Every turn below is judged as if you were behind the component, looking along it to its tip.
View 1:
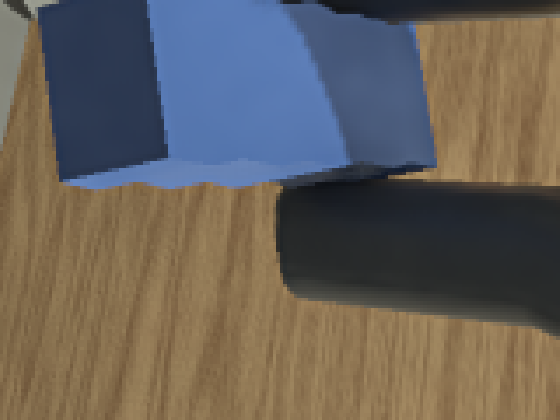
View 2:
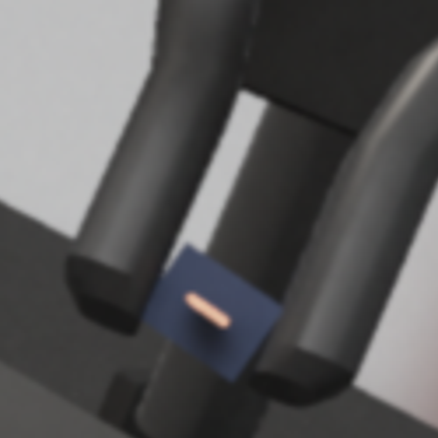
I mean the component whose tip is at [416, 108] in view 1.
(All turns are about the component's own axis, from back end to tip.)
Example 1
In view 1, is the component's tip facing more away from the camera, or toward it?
Away
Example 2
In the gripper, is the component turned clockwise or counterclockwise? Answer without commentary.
Counterclockwise
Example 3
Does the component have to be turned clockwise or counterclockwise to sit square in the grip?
Clockwise
